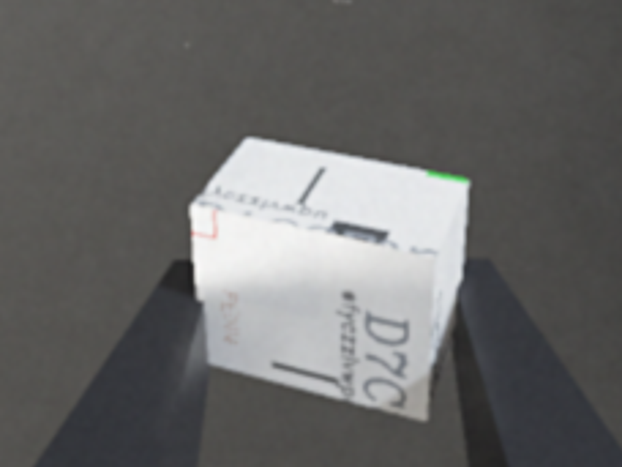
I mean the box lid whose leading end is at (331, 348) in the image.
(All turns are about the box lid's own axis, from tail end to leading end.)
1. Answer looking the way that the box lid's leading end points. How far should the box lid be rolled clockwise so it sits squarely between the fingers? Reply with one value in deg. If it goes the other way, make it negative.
-19
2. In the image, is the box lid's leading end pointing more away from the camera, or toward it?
away
